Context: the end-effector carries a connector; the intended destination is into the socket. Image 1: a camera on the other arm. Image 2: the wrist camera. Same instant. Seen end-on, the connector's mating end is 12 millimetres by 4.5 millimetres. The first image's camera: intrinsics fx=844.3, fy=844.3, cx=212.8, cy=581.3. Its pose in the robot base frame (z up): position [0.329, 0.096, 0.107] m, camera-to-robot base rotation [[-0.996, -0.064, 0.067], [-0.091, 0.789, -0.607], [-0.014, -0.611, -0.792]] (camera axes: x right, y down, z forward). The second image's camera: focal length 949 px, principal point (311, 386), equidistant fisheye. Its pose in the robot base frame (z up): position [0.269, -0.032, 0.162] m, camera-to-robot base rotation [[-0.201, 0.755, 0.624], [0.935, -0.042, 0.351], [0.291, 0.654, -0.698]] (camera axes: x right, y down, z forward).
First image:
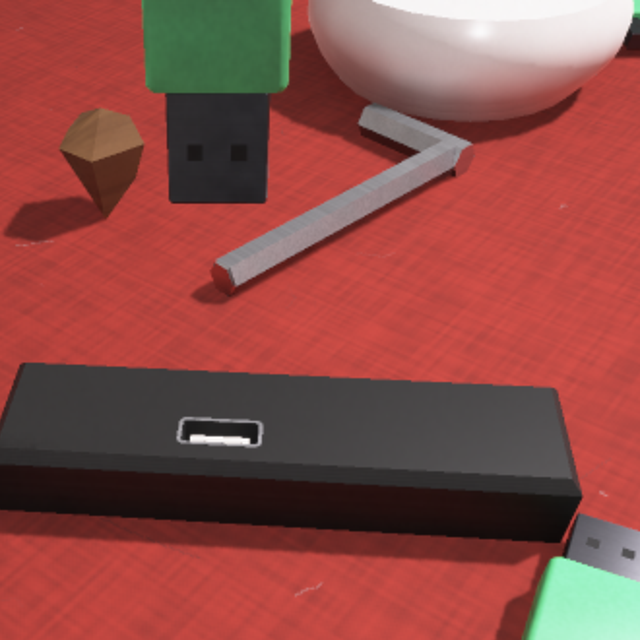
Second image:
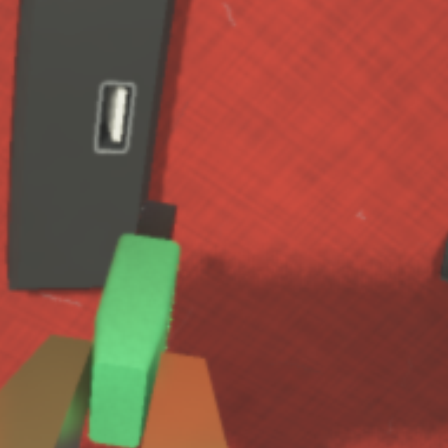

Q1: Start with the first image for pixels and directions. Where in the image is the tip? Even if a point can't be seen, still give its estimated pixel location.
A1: (218, 200)
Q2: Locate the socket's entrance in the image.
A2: (220, 432)
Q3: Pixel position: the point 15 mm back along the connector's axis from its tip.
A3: (218, 59)
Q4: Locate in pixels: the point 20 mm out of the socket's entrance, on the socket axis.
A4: (219, 327)
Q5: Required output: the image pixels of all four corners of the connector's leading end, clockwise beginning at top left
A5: (173, 196), (267, 197), (266, 204), (168, 203)
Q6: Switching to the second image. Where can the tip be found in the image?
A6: (156, 238)
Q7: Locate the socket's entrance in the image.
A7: (114, 118)
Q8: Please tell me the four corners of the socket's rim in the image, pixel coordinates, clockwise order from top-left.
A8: (103, 84), (132, 85), (125, 150), (96, 150)
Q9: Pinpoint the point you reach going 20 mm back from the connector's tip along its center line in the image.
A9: (135, 325)
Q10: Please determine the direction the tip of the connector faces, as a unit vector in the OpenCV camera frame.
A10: [0.00, -0.66, 0.76]
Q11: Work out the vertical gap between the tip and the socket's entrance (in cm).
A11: 3.9 cm
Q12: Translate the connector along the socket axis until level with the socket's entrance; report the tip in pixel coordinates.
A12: (120, 117)
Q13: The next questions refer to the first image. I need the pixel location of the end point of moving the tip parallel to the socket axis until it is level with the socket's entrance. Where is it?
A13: (220, 436)
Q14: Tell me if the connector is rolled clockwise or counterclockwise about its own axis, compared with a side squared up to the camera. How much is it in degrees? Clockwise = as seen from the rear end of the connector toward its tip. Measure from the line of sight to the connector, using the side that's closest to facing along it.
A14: clockwise, 5°
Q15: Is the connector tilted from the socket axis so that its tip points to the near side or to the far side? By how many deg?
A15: near side, 17°
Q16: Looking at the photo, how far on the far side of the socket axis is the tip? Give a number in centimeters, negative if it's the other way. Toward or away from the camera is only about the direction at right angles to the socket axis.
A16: -0.1
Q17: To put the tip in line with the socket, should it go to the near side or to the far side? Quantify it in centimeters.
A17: far side, 0.1 cm
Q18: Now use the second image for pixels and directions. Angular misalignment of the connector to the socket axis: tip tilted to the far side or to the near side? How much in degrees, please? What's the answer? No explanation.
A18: far side, 5°
